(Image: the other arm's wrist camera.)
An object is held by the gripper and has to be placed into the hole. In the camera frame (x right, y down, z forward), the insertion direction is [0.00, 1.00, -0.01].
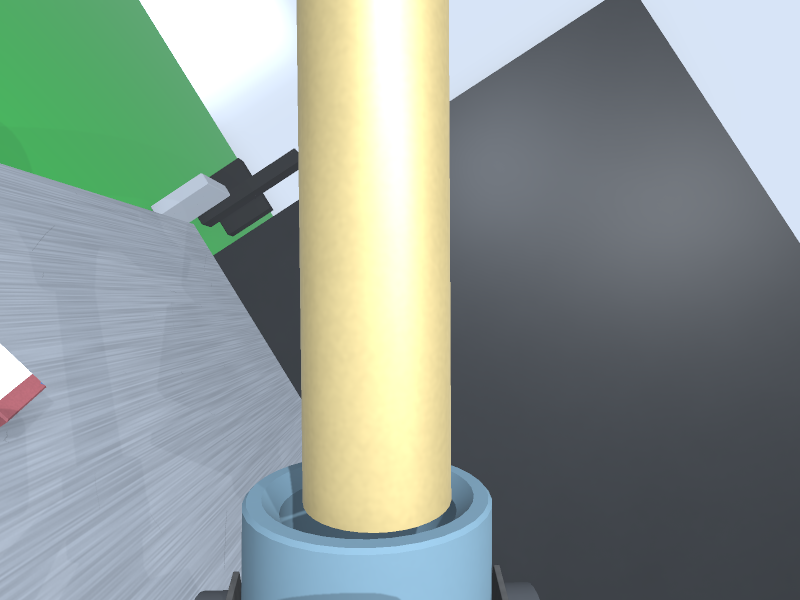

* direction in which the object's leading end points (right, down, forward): [0.01, 1.00, 0.02]
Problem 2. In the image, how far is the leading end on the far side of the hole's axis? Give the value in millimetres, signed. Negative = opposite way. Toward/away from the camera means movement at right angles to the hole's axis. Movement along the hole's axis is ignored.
-3.1
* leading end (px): [377, 495]
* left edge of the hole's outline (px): [281, 490]
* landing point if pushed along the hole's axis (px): [377, 499]
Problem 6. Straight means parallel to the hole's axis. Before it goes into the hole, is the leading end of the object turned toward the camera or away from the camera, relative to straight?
away
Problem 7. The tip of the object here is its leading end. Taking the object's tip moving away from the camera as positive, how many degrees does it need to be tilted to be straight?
-2°
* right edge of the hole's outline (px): [455, 488]
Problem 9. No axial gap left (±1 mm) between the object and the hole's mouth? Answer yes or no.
yes
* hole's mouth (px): [368, 489]
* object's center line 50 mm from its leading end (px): [373, 30]
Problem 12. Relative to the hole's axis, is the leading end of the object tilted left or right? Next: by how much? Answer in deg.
right, 1 deg
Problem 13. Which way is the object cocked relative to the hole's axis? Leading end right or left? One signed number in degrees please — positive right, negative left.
1
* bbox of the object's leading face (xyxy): [302, 468, 451, 532]
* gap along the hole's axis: 0.5 mm
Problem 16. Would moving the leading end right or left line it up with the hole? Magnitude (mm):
left, 1.0 mm
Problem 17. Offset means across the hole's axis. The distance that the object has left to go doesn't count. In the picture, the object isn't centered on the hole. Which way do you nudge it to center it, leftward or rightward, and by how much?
Leftward, 1.0 mm
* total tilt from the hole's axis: 2 deg
